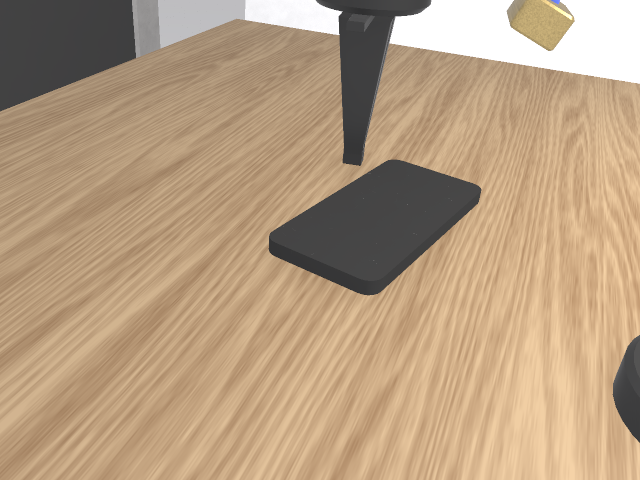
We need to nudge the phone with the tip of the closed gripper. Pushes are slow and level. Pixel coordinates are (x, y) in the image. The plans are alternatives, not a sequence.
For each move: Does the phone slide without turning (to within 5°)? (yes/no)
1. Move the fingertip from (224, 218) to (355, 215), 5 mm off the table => no
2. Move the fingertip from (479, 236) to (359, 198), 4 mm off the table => no
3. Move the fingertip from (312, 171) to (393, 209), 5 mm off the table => no
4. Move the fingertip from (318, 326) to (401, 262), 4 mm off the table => no
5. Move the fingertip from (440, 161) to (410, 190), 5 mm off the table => yes
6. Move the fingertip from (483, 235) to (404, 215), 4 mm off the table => no
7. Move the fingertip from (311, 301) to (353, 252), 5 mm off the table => yes
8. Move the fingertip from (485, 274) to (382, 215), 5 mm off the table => yes
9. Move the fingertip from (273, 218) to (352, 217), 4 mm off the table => no
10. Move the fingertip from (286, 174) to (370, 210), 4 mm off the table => yes
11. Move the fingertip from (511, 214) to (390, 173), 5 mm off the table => no
